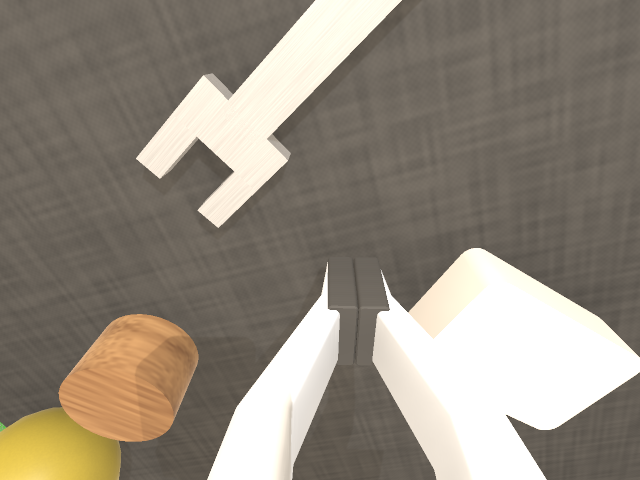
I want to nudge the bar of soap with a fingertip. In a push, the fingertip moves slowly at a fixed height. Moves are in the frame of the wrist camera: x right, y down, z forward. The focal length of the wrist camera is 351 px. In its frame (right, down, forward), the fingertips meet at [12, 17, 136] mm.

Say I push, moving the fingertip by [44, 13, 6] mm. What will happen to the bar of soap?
It slides along with almost no turn.

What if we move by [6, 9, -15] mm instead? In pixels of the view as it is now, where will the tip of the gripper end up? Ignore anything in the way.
[372, 314]

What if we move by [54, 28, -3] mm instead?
[494, 359]
